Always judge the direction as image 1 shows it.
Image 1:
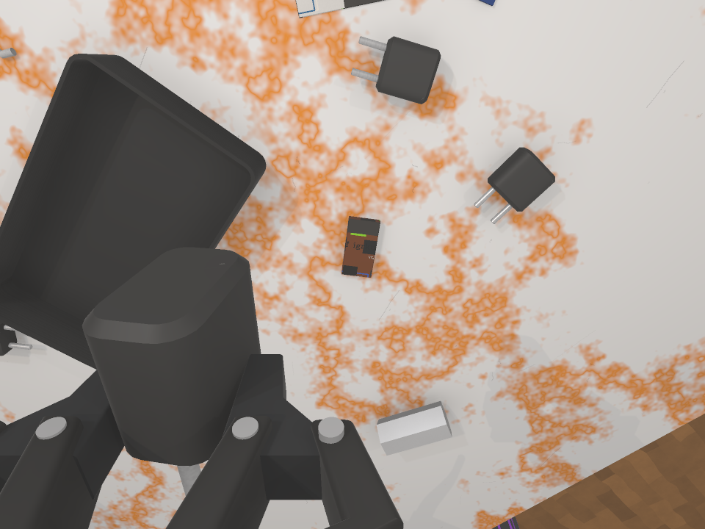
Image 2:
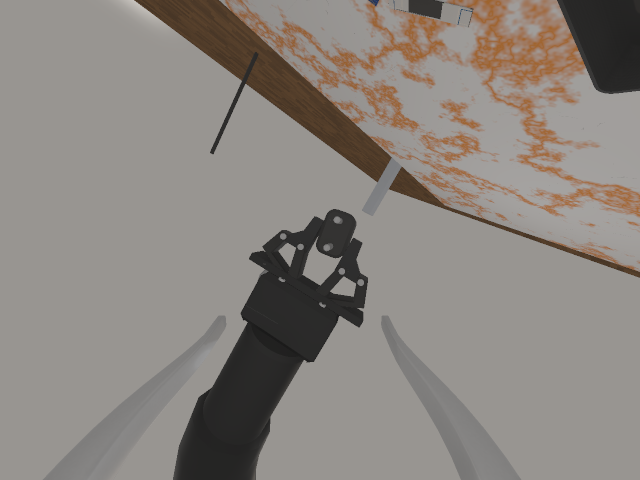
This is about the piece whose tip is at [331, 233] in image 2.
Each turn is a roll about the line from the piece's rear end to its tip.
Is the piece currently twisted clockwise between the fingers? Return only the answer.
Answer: Yes

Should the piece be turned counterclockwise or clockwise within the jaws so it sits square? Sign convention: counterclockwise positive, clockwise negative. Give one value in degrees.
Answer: 9
